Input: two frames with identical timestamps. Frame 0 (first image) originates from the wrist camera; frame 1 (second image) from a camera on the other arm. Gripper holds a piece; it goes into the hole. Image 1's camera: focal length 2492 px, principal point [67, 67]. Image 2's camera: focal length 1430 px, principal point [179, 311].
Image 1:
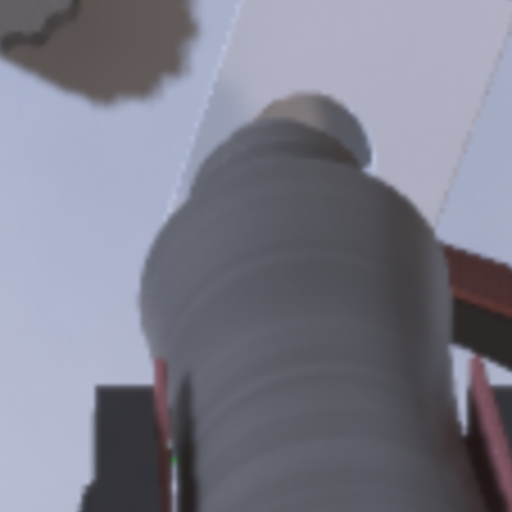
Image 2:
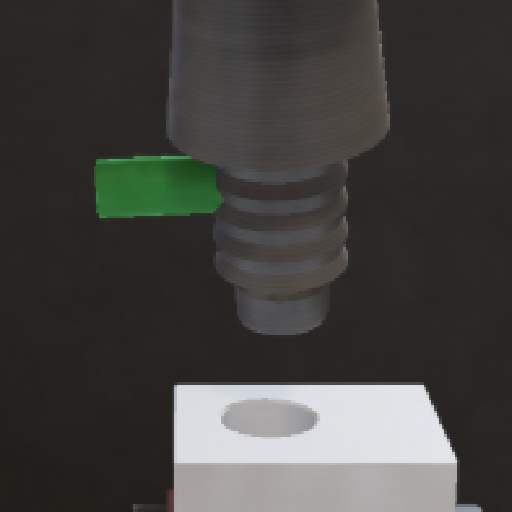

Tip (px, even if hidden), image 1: [273, 171]
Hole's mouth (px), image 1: [308, 156]
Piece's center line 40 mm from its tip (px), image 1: [323, 484]
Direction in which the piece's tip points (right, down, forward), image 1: [0.01, -0.38, 0.93]
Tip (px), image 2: [282, 312]
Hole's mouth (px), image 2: [268, 417]
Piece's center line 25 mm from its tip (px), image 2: [275, 54]
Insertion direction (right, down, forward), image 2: [0.00, 0.95, 0.32]
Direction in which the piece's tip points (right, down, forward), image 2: [0.06, 0.86, 0.51]
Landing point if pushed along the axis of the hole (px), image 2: [280, 409]
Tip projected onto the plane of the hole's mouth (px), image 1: [290, 131]

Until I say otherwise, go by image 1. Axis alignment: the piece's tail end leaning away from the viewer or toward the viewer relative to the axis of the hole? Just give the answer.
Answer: Away

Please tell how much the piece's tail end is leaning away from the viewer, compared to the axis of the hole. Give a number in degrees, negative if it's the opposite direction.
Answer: 3

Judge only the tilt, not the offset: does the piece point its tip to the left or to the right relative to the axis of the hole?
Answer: Left

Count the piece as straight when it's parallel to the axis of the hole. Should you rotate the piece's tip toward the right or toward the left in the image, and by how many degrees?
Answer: Toward the right, 12°

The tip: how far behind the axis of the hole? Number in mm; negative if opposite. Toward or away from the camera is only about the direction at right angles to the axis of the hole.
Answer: -1.2

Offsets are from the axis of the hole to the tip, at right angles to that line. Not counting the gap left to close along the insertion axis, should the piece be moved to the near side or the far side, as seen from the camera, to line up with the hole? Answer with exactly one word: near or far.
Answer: far
